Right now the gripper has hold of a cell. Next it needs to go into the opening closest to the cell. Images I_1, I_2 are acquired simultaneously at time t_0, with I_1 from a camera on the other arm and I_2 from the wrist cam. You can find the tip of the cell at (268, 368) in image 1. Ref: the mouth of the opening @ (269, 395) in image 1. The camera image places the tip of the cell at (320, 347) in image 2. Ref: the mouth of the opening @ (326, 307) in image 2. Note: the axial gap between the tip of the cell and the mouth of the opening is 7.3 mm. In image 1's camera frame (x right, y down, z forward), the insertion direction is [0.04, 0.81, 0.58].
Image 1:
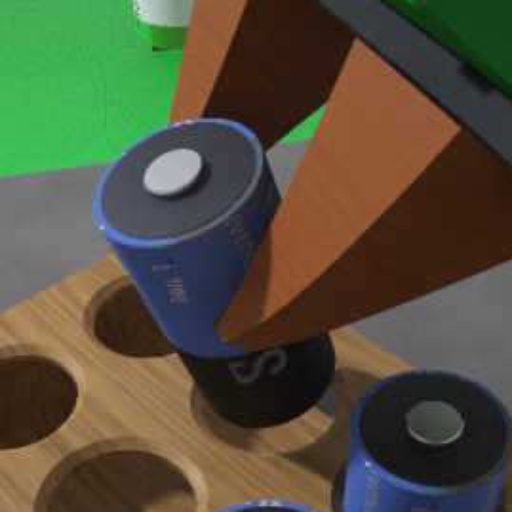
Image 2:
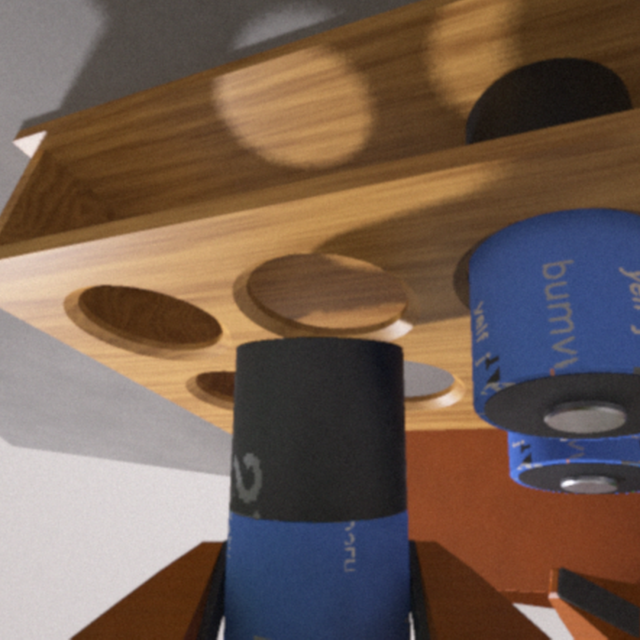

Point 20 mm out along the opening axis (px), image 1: (267, 316)
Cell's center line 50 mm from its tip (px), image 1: (175, 176)
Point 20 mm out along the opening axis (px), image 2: (310, 427)
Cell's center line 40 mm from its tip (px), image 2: (317, 632)
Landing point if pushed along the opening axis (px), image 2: (325, 307)
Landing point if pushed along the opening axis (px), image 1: (268, 395)

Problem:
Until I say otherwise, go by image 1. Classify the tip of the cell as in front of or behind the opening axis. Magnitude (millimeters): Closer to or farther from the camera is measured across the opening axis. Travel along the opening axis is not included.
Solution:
0 mm

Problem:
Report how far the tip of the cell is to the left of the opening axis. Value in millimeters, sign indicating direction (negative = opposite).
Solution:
0

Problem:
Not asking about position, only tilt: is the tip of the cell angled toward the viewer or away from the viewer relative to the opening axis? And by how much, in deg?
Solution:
Away, 12 degrees
